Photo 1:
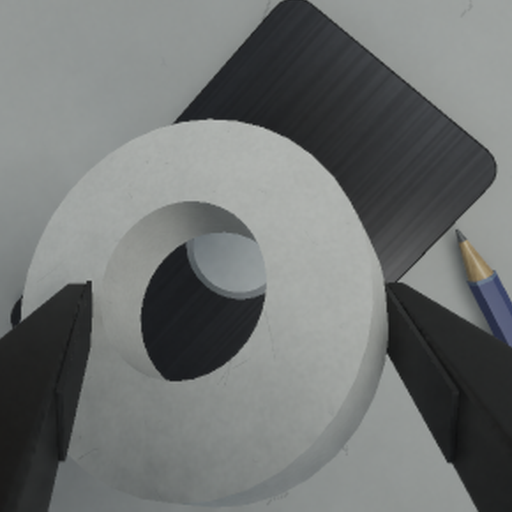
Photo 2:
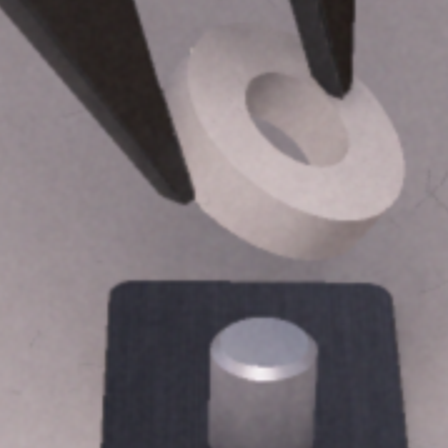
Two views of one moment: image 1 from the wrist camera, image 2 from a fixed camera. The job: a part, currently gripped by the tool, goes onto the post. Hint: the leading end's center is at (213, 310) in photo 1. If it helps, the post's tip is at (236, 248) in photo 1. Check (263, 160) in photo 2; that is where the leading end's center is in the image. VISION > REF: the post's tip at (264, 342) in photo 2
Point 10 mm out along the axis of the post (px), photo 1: (231, 257)
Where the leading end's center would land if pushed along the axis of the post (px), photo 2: (257, 345)
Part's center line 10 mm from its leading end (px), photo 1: (190, 293)

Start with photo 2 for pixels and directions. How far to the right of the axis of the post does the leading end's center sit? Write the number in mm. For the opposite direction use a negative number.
-1

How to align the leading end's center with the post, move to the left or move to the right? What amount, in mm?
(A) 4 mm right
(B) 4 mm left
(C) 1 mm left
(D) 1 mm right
D
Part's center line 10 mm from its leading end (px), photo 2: (287, 131)

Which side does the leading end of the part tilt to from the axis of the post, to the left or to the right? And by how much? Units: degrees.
29 degrees left
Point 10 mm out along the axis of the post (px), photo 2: (265, 305)

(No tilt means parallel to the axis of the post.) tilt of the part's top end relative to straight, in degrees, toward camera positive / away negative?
+13°
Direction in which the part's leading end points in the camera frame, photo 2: [-0.50, 0.62, 0.61]
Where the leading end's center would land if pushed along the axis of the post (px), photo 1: (244, 249)

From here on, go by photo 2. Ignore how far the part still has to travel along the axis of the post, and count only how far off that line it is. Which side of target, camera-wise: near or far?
Near.
